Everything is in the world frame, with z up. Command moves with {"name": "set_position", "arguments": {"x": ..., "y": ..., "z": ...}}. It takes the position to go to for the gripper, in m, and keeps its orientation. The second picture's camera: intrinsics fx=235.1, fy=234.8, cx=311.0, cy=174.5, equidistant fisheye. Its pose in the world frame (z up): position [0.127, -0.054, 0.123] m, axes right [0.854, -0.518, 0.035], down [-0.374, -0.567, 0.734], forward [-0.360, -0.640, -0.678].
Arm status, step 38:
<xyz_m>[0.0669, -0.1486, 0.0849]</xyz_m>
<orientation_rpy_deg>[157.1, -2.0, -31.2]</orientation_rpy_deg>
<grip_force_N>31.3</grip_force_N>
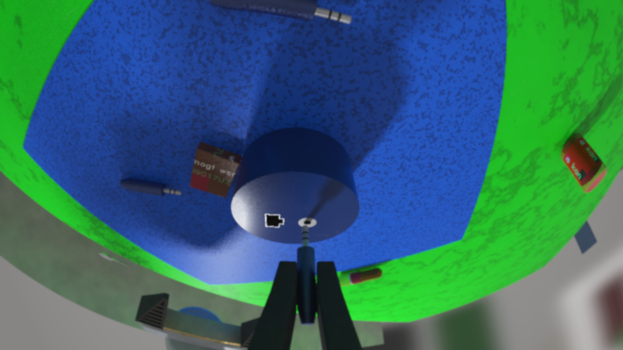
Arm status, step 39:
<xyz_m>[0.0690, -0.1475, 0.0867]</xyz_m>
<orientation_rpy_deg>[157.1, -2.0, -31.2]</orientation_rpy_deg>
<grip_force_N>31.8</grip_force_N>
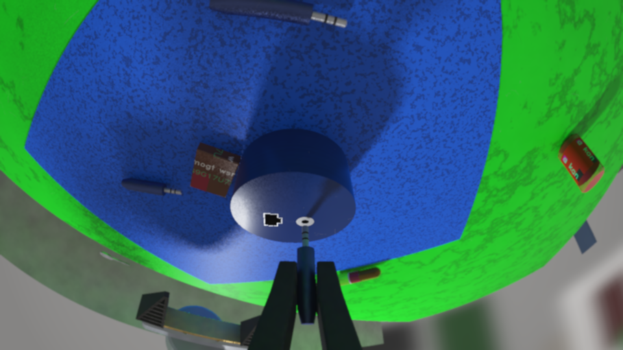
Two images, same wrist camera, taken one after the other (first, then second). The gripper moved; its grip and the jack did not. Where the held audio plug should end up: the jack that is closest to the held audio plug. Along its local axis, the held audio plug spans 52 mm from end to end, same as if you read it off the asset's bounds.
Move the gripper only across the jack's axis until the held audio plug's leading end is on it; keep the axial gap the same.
{"name": "set_position", "arguments": {"x": 0.0691, "y": -0.1475, "z": 0.0867}}
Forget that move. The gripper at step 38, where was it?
[0.0669, -0.1486, 0.0849]
